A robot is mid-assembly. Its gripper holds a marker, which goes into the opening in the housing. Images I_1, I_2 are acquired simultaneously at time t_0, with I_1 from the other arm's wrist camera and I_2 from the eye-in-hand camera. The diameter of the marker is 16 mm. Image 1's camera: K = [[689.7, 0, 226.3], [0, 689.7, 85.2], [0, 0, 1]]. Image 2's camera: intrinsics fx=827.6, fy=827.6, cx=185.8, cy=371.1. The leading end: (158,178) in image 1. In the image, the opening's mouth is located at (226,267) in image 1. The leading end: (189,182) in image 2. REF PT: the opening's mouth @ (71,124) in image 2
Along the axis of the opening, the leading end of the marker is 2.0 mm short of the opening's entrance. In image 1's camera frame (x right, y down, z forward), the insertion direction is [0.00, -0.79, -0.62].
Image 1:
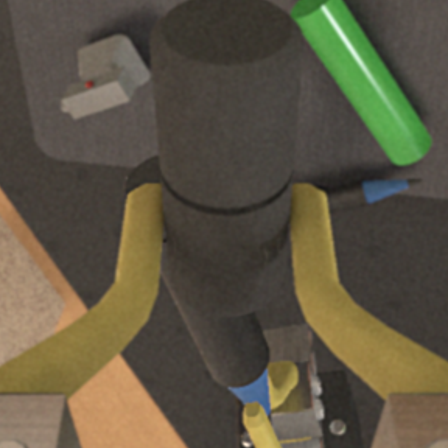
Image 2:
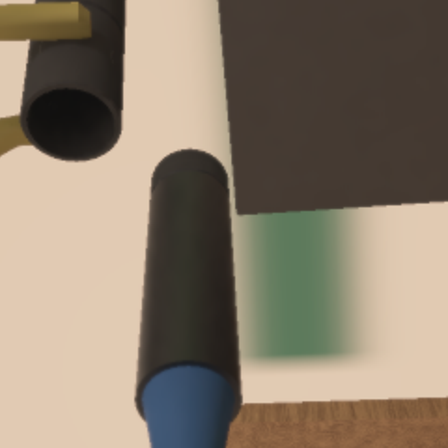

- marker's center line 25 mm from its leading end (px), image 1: (194,257)
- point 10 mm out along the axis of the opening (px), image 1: (226,302)
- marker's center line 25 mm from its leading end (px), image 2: (189,250)
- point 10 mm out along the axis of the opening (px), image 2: (68,160)
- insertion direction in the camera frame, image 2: [-0.02, -0.84, 0.55]
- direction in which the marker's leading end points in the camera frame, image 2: [0.01, -0.67, 0.74]
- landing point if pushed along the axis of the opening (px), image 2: (189,175)
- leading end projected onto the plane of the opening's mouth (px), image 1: (158,171)

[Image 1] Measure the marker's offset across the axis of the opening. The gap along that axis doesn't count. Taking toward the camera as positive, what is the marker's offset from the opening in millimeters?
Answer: -24.1 mm

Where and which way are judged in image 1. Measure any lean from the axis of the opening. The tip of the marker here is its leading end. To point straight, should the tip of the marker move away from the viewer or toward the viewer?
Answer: toward

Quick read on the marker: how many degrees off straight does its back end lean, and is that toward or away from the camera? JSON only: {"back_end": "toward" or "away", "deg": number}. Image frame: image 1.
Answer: {"back_end": "toward", "deg": 3}

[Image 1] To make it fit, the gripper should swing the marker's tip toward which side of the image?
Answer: Right

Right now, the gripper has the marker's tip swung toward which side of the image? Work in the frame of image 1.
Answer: Left
